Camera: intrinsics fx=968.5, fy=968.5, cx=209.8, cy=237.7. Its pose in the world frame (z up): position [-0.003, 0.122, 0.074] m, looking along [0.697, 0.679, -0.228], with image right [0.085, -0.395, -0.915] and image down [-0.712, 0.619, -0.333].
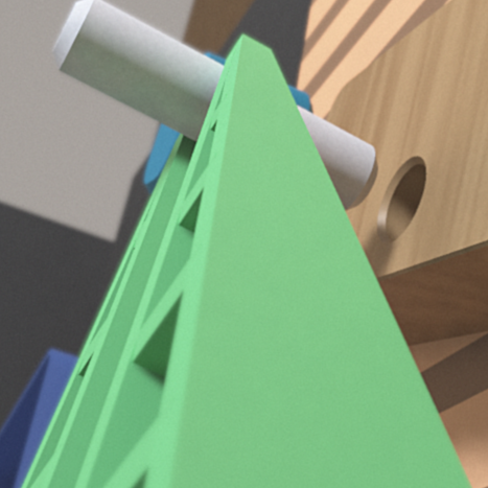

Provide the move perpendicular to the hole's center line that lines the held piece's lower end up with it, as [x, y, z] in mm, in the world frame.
[0.0, 0.0, 0.0]
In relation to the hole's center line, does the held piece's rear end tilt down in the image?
No
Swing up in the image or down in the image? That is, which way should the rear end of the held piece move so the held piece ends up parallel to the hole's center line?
Down
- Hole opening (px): (401, 199)
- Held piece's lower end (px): (363, 184)
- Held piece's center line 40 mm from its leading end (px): (100, 45)
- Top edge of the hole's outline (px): (416, 161)
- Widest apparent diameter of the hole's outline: 81 px
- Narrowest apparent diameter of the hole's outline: 32 px
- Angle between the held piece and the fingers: 90 deg
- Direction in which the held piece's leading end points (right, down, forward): [0.87, 0.43, 0.23]
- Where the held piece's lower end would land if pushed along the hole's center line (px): (401, 199)
